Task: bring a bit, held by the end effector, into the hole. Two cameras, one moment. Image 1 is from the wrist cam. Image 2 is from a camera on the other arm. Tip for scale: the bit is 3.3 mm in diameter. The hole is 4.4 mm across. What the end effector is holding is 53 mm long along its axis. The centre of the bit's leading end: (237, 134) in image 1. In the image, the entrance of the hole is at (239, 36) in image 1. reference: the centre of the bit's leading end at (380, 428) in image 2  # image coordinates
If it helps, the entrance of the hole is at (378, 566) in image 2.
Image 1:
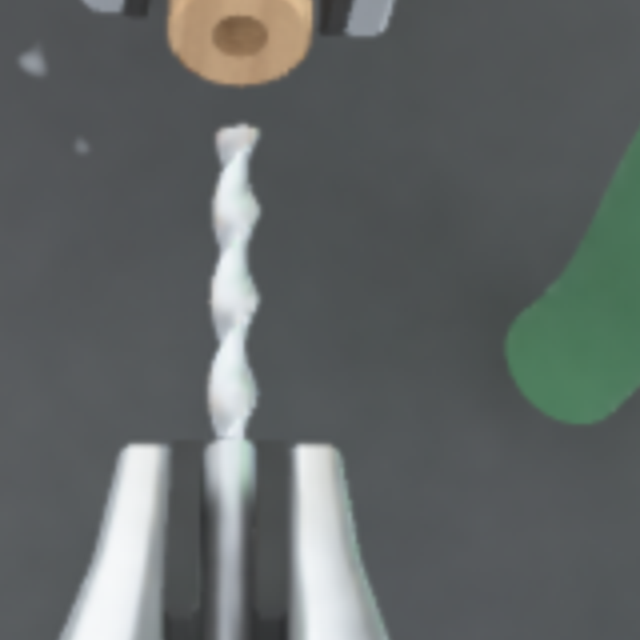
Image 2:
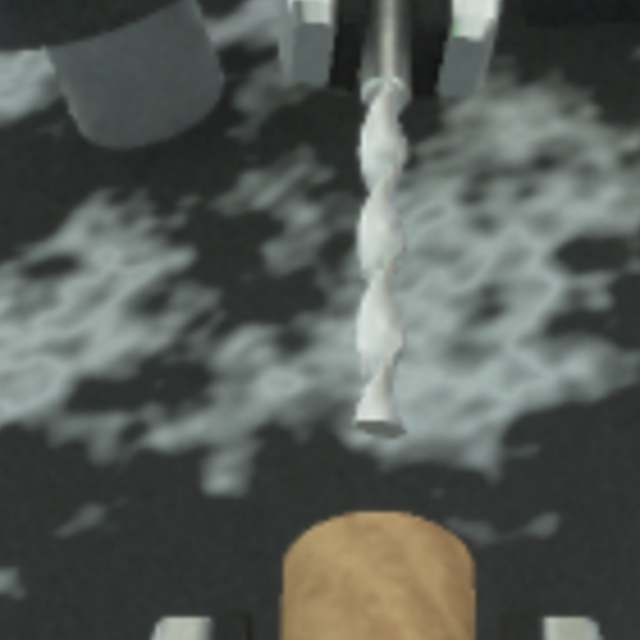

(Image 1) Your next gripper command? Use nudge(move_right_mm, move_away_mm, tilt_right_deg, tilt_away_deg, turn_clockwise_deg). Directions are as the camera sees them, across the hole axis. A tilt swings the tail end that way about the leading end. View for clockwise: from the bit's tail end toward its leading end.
nudge(0.0, 0.0, 0, 0, 0)

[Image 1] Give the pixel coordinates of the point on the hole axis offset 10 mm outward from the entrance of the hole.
(237, 129)

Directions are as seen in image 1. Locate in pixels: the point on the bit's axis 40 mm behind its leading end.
(229, 587)

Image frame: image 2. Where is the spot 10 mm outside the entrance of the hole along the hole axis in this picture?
(380, 435)

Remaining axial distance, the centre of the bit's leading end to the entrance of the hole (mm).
10.5 mm

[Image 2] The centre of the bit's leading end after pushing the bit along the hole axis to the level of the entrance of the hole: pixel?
(378, 566)

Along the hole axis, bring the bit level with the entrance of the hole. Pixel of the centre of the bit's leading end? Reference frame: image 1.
(239, 36)
